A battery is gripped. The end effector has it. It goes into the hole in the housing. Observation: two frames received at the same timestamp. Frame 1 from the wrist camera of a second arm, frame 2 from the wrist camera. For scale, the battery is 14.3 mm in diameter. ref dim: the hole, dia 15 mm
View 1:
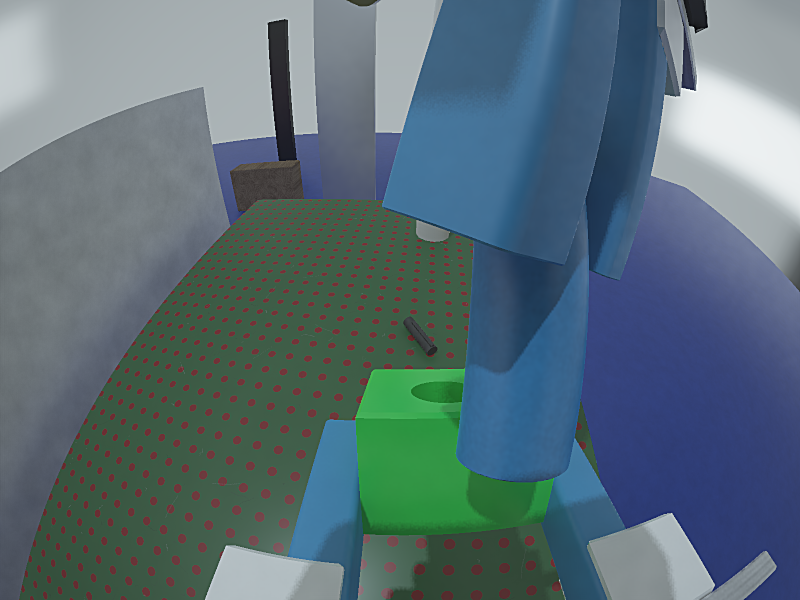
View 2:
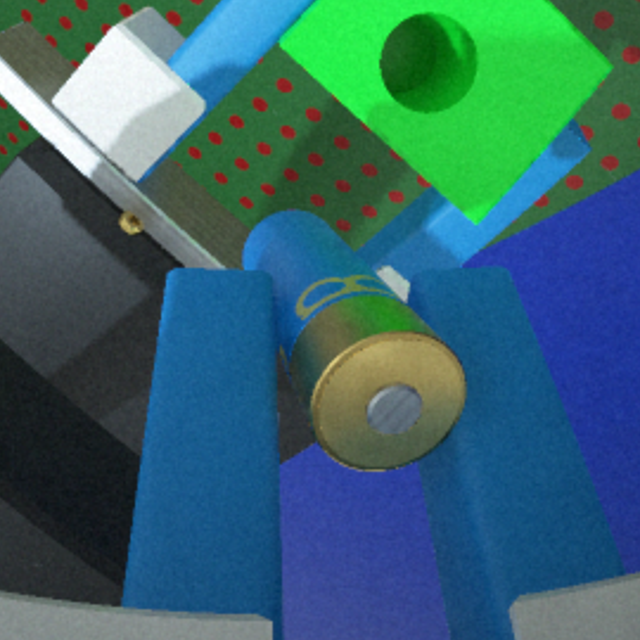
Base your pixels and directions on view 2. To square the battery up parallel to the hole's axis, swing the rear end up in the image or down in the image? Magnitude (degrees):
Down, 2°

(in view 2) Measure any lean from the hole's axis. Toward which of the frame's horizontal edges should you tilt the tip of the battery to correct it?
Toward the top edge

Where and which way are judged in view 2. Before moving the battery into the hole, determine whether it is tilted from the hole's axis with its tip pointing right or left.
Left

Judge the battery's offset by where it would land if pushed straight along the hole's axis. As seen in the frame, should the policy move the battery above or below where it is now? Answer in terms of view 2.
Above

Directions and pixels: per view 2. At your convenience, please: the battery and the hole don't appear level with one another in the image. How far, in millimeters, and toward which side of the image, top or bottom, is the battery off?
Toward the bottom, 28.3 mm
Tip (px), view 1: (512, 459)
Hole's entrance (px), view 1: (444, 391)
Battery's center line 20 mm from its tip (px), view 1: (529, 297)
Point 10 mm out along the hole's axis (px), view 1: (445, 347)
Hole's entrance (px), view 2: (429, 62)
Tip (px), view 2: (290, 256)
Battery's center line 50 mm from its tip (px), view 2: (391, 405)
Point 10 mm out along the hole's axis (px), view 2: (444, 67)
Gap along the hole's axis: 2.3 mm
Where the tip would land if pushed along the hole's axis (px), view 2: (290, 251)
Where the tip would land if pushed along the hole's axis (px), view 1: (509, 475)

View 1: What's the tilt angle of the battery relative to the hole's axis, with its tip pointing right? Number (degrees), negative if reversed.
-3

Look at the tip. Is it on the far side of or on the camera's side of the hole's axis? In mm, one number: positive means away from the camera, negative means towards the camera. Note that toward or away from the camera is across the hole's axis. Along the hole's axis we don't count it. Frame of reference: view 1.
-32.9

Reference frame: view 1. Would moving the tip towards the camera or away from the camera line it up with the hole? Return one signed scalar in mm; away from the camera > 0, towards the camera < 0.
32.9
